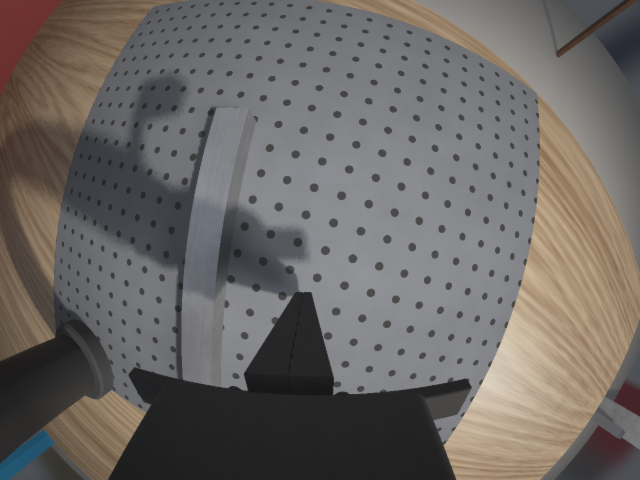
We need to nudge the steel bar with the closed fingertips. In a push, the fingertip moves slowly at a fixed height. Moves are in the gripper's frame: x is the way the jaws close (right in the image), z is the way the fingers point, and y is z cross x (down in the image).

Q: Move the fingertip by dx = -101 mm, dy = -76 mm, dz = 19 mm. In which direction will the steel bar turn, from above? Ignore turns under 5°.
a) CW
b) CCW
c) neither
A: b
